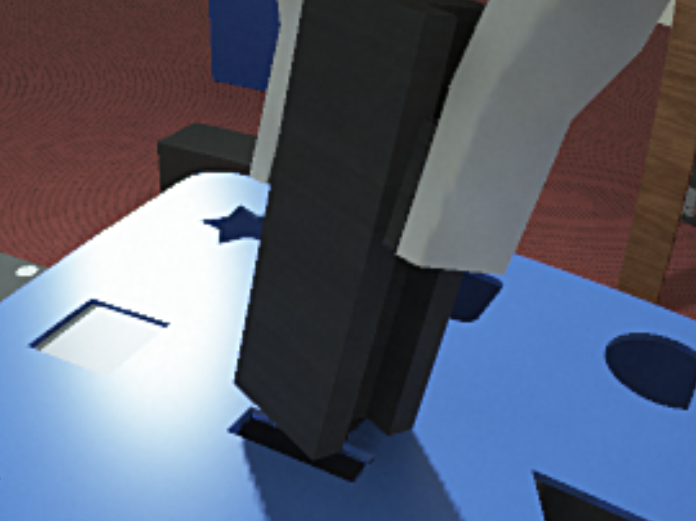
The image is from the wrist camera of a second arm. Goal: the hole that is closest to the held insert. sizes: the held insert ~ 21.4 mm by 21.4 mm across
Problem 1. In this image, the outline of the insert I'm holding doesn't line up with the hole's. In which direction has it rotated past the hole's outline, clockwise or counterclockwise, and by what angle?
Clockwise, 23°.
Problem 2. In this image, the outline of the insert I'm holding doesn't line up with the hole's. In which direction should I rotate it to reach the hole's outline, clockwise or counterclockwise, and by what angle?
Counterclockwise, 23°.
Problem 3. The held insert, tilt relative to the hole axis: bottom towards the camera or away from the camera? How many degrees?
4° towards
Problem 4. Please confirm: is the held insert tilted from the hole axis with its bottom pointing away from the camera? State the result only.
no
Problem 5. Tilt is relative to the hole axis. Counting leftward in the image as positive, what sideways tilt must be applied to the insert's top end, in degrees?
9°
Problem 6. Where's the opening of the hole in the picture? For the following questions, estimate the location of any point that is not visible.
(323, 417)
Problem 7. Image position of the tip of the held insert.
(323, 405)
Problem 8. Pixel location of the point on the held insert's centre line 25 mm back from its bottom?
(357, 271)
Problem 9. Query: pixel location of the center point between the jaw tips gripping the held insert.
(372, 220)
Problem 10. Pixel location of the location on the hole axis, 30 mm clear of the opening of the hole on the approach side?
(332, 258)
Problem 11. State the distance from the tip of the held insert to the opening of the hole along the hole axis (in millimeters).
2.5
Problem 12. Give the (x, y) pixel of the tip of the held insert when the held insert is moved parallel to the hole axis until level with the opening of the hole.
(322, 417)
